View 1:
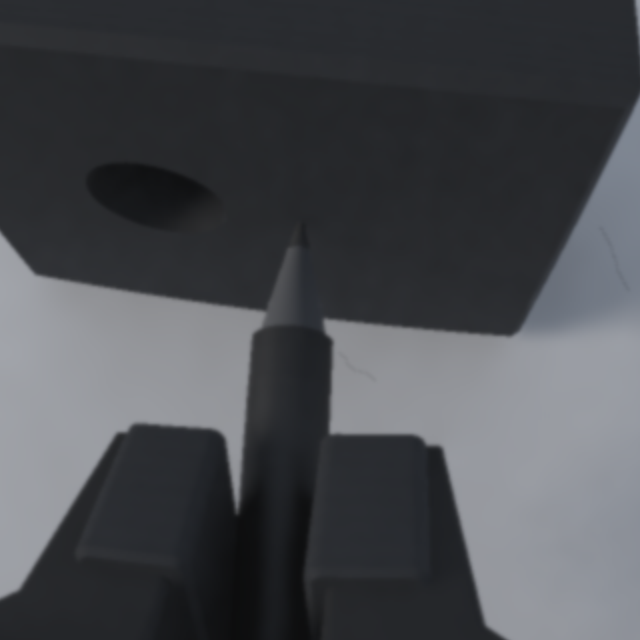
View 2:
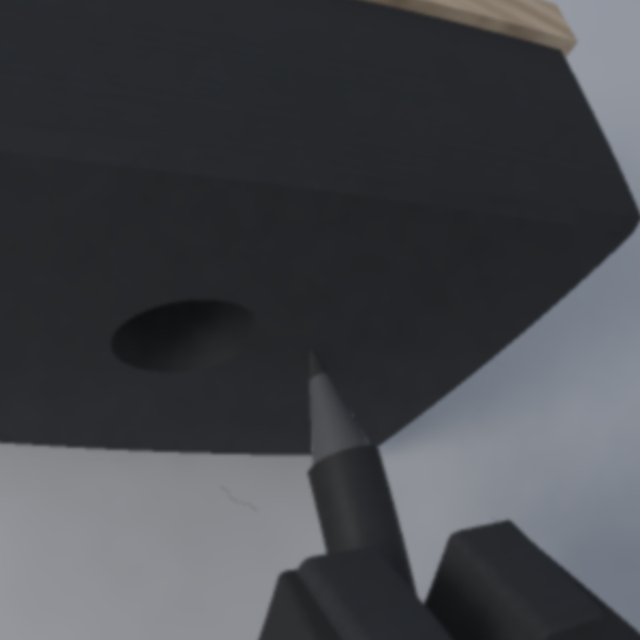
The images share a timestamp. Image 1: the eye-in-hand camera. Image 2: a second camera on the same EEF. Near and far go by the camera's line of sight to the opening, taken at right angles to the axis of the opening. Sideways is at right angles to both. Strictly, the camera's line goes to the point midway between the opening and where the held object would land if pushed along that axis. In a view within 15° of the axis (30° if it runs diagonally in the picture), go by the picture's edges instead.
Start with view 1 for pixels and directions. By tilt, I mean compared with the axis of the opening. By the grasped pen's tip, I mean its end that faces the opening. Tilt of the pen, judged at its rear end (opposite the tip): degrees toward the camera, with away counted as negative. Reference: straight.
5°

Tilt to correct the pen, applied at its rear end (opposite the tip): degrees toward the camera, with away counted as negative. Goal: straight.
-5°

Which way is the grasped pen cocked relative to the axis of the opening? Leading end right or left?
Left

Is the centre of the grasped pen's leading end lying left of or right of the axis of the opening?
Right

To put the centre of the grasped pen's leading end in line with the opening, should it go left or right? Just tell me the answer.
Left
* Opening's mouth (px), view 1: x=155, y=200
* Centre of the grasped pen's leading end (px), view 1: x=301, y=224
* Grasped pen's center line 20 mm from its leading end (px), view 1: x=287, y=419
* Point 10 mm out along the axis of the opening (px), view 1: x=132, y=291
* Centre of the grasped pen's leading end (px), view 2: x=311, y=352
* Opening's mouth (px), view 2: x=185, y=338
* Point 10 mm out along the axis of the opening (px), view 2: x=195, y=434
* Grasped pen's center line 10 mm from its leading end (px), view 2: x=337, y=440
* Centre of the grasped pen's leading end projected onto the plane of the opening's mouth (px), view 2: x=311, y=351
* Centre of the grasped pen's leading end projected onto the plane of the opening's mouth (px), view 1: x=301, y=222
